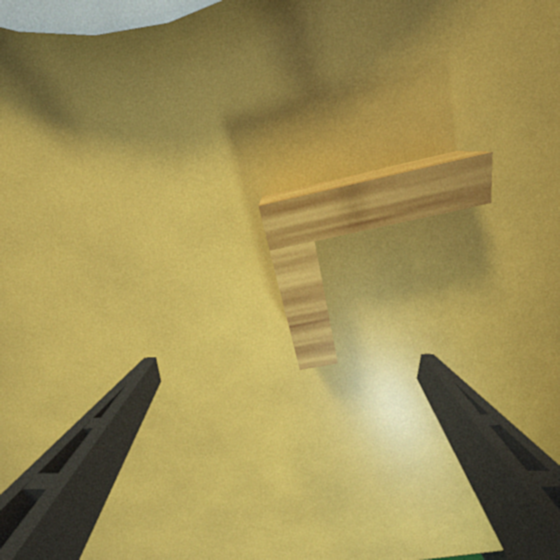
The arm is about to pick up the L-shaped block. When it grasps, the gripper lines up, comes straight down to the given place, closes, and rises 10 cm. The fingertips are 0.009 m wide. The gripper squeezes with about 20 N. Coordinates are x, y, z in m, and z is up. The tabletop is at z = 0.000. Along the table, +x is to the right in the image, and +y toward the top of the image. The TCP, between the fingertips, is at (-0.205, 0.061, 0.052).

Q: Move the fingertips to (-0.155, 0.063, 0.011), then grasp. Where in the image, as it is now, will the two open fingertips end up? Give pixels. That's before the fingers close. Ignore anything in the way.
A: (317, 302) and (504, 299)

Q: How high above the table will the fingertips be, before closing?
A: 0.011 m

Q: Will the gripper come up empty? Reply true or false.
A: true
